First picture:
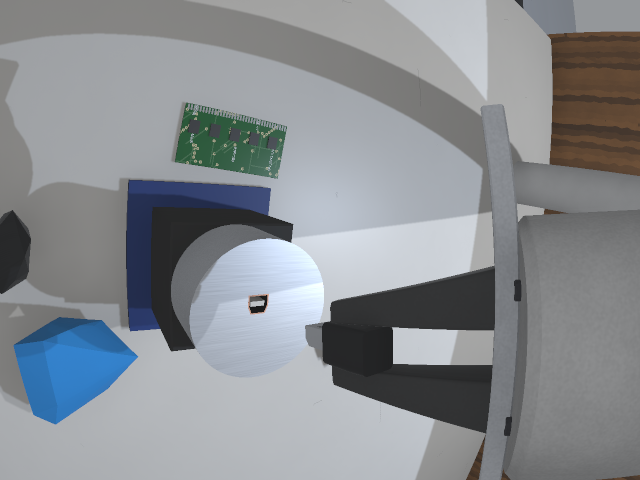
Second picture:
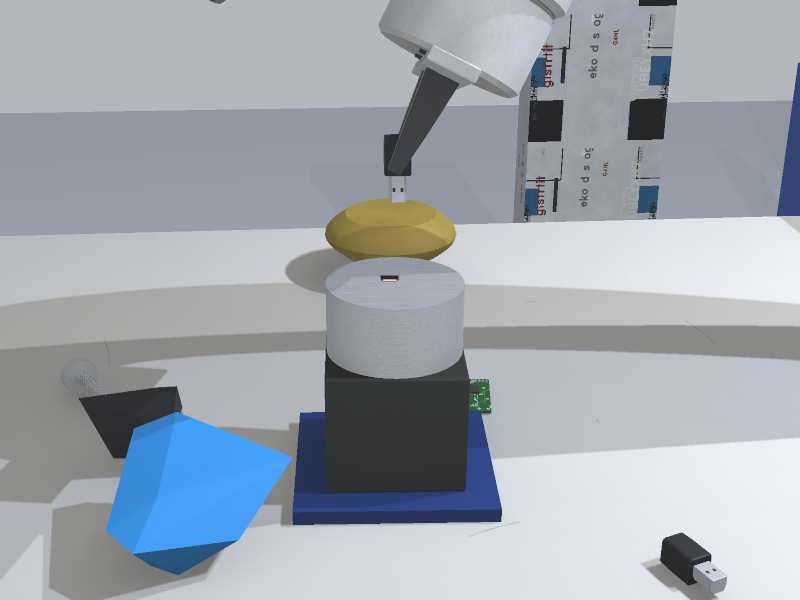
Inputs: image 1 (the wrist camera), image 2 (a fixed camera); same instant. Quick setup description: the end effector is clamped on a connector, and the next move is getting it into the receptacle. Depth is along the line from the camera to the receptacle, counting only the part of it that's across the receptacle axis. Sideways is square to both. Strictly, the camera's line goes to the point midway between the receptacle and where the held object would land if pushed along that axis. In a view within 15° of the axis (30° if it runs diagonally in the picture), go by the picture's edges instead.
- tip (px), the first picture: (315, 334)
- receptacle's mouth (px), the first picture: (258, 304)
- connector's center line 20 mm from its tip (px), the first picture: (353, 344)
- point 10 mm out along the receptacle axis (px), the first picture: (269, 313)
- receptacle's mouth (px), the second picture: (389, 278)
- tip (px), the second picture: (397, 202)
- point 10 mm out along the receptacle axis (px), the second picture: (389, 258)
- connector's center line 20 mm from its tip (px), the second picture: (397, 157)
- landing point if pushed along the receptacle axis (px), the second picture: (397, 276)
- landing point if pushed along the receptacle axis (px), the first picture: (266, 298)

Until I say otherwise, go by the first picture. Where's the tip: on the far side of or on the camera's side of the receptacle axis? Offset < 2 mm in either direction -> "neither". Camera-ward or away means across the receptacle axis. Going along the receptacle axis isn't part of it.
neither

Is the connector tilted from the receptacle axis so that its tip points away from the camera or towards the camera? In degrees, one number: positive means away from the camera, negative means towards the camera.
+10

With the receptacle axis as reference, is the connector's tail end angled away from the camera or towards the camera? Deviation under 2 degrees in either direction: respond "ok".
towards

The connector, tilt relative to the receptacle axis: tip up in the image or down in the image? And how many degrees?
11 degrees down

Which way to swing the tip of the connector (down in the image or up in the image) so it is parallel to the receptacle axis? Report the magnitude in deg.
11 degrees up

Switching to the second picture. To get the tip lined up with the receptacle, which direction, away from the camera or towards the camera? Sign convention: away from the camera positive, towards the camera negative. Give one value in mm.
-2.5

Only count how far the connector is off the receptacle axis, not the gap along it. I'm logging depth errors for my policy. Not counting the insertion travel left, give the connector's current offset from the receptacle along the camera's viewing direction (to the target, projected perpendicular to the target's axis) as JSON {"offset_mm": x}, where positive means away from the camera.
{"offset_mm": 2.5}
